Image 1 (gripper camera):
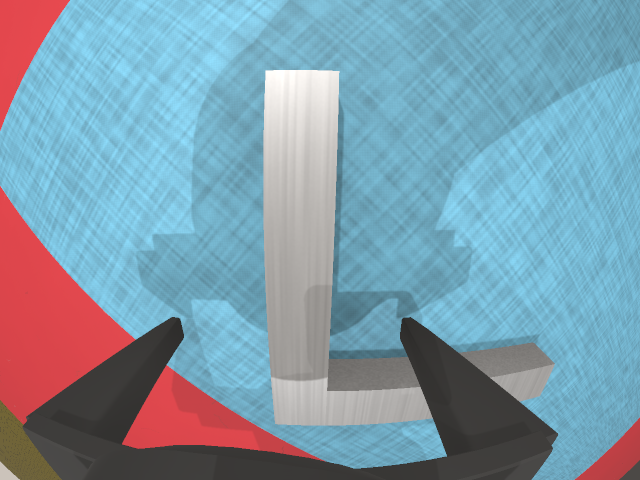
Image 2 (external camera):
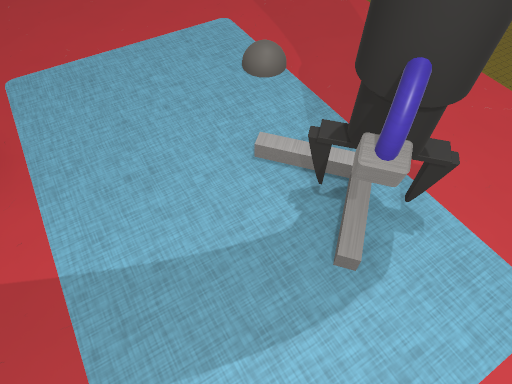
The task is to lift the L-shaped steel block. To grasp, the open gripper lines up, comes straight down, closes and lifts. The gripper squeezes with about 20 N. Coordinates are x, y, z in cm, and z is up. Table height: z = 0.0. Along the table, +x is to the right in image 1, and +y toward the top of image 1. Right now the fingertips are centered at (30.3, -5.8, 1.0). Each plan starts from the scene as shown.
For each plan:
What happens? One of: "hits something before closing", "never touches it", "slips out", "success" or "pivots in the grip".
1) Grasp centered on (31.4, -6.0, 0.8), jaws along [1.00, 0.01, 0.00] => success
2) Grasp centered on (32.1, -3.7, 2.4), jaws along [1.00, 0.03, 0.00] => never touches it
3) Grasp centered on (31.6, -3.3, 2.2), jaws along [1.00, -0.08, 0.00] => never touches it
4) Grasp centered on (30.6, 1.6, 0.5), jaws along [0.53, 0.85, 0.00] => slips out
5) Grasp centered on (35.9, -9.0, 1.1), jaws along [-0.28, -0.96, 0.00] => pivots in the grip
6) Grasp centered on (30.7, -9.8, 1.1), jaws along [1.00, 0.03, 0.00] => hits something before closing
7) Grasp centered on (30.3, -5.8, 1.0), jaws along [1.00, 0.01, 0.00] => success
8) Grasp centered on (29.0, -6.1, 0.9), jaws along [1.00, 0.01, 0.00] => success
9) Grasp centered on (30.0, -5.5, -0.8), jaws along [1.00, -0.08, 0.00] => hits something before closing
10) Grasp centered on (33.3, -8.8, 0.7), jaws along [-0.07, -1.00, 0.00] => success
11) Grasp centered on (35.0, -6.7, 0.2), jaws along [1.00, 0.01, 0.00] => hits something before closing
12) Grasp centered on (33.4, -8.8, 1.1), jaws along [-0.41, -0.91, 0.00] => pivots in the grip
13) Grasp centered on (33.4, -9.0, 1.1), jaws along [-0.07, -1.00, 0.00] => success
